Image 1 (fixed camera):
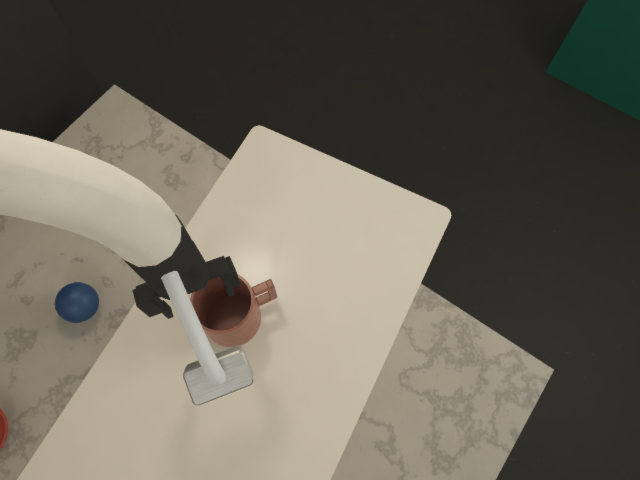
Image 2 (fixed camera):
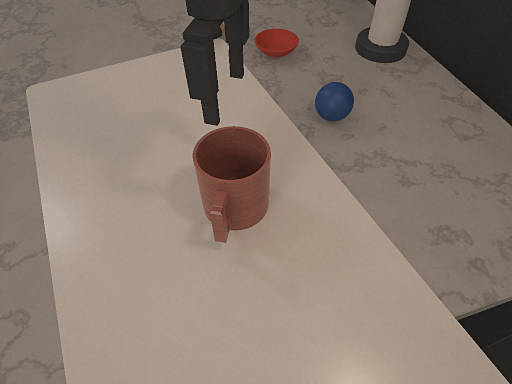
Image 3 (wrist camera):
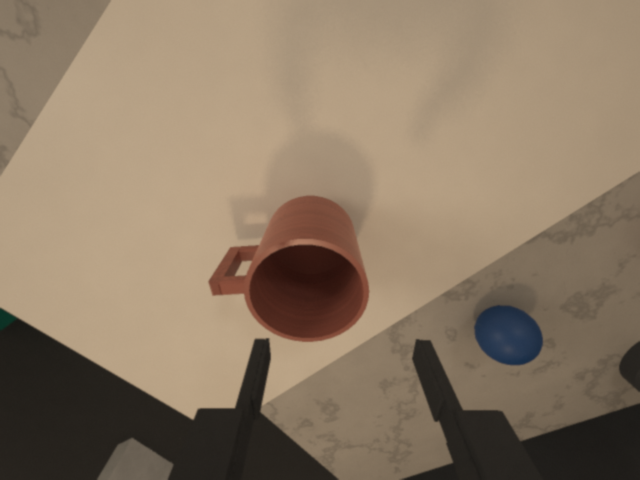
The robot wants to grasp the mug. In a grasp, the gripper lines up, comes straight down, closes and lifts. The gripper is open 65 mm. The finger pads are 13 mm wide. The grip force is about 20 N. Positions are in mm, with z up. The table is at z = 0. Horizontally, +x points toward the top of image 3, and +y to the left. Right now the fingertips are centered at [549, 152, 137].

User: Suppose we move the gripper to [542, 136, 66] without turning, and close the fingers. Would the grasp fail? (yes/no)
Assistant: no

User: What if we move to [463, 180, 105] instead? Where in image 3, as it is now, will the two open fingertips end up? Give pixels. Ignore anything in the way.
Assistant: [247, 403] and [341, 404]

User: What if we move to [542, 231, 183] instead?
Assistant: [2, 471] and [205, 473]

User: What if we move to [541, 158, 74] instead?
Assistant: [278, 282] and [375, 282]

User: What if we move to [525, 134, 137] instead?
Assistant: [310, 383] and [442, 384]
